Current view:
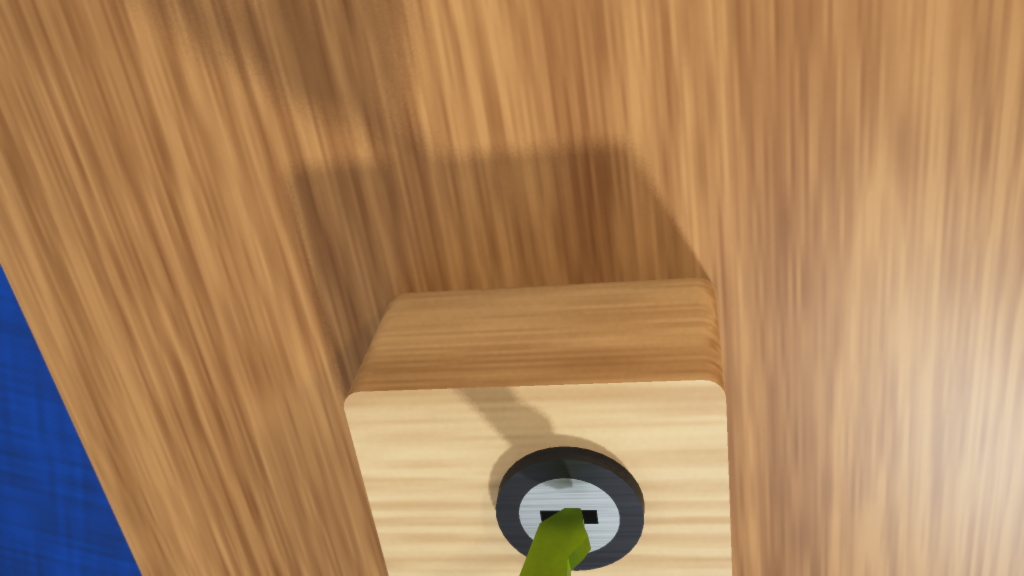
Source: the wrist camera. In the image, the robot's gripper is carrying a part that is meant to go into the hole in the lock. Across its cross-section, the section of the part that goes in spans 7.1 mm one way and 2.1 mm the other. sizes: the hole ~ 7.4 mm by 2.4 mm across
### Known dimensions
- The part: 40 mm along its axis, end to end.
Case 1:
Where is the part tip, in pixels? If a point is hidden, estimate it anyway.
(574, 514)
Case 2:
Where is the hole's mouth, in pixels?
(569, 517)
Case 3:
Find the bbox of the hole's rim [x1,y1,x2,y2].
[539, 509, 598, 524]
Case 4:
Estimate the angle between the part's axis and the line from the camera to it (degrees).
43°
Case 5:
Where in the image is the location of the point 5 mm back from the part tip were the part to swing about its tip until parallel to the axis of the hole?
(571, 543)
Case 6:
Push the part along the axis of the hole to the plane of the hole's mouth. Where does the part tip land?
(576, 497)
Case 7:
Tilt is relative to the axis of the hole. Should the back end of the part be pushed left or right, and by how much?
Right, 9°
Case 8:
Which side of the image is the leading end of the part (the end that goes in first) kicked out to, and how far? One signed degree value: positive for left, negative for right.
-9°
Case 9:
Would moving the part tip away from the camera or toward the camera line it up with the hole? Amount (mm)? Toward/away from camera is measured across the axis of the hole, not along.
away, 3.5 mm
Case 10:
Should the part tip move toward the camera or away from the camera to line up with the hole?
away
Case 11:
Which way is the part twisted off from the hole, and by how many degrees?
Counterclockwise, 5°
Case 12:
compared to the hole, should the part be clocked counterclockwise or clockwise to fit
clockwise
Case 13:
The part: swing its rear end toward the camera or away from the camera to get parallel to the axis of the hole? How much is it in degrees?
away, 1°
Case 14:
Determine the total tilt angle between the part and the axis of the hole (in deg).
9°
